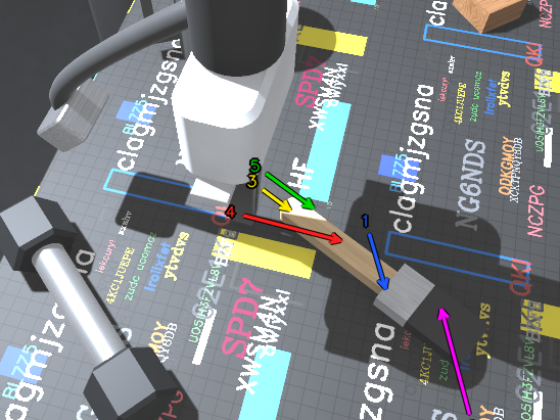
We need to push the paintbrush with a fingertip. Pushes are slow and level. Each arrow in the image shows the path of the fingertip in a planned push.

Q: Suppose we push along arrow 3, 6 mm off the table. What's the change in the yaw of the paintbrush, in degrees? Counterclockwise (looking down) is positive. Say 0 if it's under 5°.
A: 0
